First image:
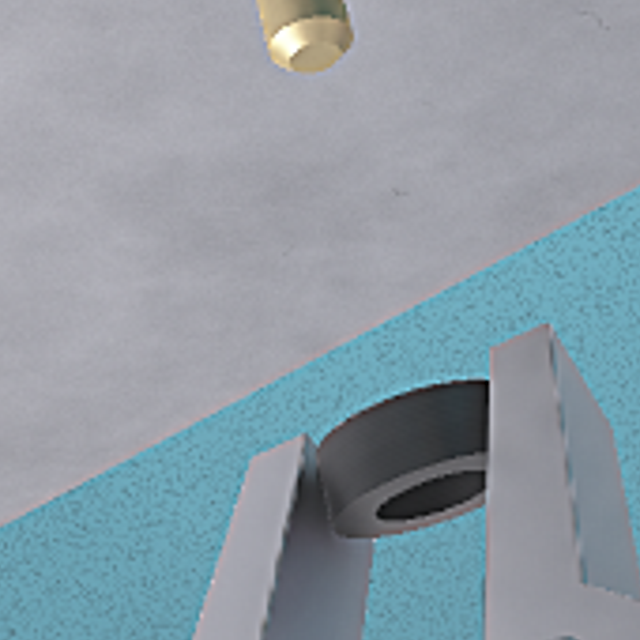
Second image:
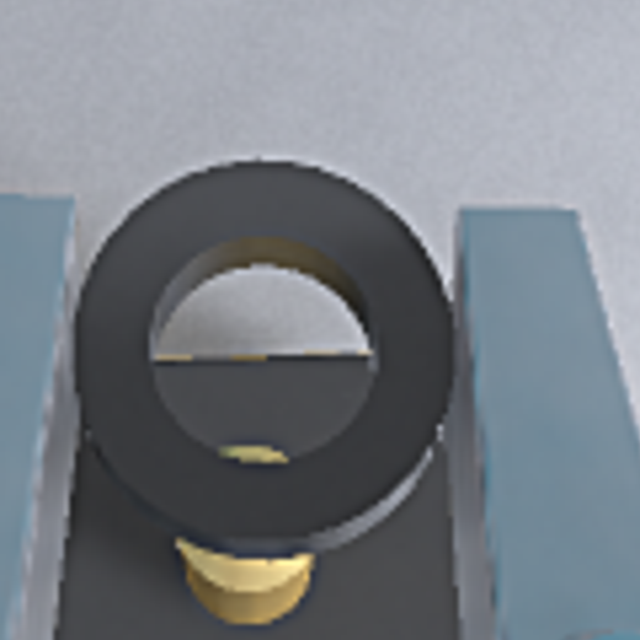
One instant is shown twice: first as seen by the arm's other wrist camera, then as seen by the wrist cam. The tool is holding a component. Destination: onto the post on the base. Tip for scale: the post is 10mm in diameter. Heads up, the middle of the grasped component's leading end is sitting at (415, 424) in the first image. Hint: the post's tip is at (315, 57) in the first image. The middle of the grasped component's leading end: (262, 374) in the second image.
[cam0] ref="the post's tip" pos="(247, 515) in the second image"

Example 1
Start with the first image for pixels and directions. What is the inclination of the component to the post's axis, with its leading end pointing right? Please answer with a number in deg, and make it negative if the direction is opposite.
-1
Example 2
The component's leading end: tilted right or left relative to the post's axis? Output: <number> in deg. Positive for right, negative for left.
-1
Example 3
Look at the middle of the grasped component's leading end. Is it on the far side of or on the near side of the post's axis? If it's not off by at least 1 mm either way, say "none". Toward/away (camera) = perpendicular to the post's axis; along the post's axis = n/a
far side
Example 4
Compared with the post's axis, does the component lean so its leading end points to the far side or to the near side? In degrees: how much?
near side, 3°
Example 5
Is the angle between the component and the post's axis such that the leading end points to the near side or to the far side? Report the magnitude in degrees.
near side, 3°
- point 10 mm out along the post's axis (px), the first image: (333, 128)
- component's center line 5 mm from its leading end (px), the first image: (429, 471)
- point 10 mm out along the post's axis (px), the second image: (247, 500)
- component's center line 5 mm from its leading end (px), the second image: (263, 356)
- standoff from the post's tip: 44.2 mm
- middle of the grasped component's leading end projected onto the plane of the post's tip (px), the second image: (259, 464)
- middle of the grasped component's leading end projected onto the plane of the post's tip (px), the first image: (323, 73)
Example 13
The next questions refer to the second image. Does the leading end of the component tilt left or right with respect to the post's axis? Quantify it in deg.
0°
